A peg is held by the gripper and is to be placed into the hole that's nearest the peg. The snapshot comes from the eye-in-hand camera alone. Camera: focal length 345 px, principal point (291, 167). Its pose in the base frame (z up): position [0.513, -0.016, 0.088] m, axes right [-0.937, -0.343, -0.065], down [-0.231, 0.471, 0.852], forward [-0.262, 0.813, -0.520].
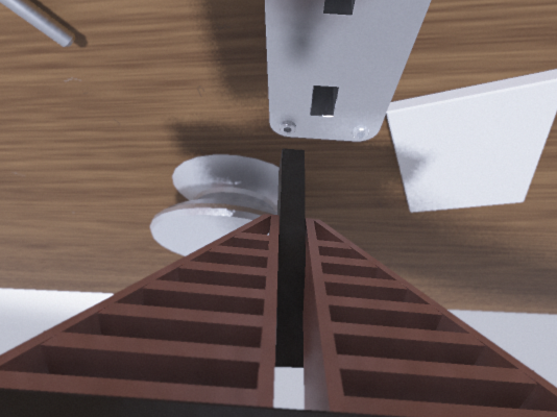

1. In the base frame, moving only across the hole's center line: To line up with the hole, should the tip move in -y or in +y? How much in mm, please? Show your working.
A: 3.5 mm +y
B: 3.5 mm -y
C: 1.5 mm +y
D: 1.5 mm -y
Move right ≈ 7.8 mm, along [-0.93, -0.36, 0.00]
Move away from the camera ≈ 1.4 mm, along [-0.36, 0.93, 0.00]
y: 7.8 × -0.36 + 1.4 × 0.93 = -1.5 mm
Answer: D
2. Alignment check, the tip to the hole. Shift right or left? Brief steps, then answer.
Tip at (291, 160), hole at (323, 101)
Gap along the axis ≈ 20.6 mm
Pushed straight in, it lands at (295, 97)
Its miss has a component of 28.2 px left
Scale that way ≈ 3.64 px/mm
Offset = 28.2 / 3.64 = 7.7 mm
Answer: Right
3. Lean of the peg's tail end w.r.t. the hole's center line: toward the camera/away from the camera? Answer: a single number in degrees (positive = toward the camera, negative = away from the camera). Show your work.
If it were straight, the peg would be seen about 57° from end-on
It's seen about 60° from end-on
Its tail end leans 60 - 57 = 3° away from the camera, so its tip points toward the camera
Answer: -3
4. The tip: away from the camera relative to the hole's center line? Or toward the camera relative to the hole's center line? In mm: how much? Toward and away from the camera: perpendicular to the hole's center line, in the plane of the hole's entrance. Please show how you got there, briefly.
Tip at (291, 160), hole at (323, 101)
Gap along the axis ≈ 20.6 mm
Pushed straight in, it lands at (295, 97)
Its miss has a component of 3.5 px toward the camera
Scale that way ≈ 2.51 px/mm
Offset = 3.5 / 2.51 = 1.4 mm
Answer: Toward, 1.4 mm
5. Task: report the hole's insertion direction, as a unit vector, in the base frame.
[0.00, 0.00, -1.00]
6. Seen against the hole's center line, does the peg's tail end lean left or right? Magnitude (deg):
Right, 3°
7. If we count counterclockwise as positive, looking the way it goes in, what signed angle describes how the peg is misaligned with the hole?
-5°
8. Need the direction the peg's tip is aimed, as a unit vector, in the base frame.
[0.06, -0.02, -1.00]
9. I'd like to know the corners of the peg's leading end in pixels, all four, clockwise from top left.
(282, 148), (304, 150), (299, 171), (278, 170)
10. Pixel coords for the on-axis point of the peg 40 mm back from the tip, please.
(288, 345)
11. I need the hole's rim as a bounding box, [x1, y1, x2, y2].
[310, 85, 339, 116]
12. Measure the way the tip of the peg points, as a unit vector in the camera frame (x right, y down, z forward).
[0.01, -0.87, 0.49]
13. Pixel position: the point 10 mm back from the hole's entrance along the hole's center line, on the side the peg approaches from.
(323, 130)
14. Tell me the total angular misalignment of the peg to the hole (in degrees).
4°
